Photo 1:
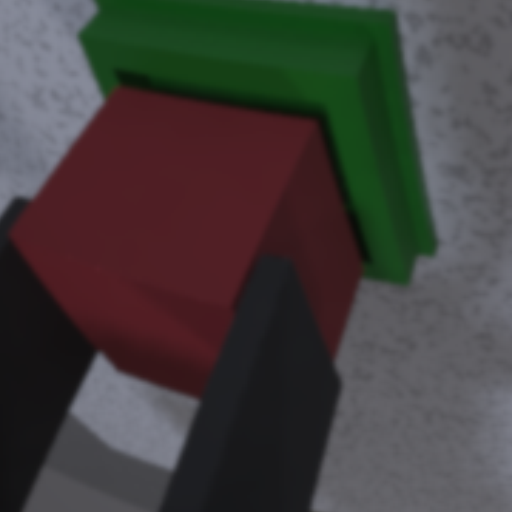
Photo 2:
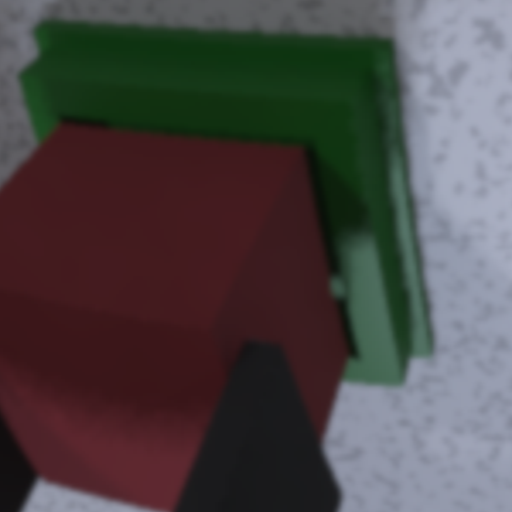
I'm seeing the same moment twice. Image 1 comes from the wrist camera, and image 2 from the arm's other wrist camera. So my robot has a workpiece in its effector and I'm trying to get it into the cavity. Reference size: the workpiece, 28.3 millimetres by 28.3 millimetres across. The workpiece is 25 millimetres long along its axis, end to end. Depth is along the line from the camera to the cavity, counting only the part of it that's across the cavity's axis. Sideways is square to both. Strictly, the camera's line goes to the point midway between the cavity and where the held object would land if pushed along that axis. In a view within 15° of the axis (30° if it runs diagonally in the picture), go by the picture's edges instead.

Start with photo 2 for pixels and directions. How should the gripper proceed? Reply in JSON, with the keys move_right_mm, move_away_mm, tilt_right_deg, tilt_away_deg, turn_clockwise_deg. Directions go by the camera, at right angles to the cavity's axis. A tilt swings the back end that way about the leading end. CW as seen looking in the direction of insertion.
{"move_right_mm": 0.4, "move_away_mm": 0.6, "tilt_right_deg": 0, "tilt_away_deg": 0, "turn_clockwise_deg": 0}
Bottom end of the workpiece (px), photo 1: (240, 186)
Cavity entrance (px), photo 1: (243, 174)
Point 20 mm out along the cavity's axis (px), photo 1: (180, 300)
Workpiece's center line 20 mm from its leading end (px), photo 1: (177, 312)
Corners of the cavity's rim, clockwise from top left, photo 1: (112, 67), (325, 102), (373, 264), (186, 225)
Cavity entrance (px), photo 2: (208, 246)
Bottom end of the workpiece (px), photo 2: (203, 249)
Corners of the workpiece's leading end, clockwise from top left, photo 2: (59, 123), (303, 147), (349, 357), (129, 326)
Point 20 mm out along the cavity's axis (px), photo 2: (136, 378)
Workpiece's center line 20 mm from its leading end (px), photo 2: (129, 383)
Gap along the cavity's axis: 1 mm
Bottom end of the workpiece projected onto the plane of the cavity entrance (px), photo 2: (207, 241)
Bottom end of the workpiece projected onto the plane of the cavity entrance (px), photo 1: (244, 178)
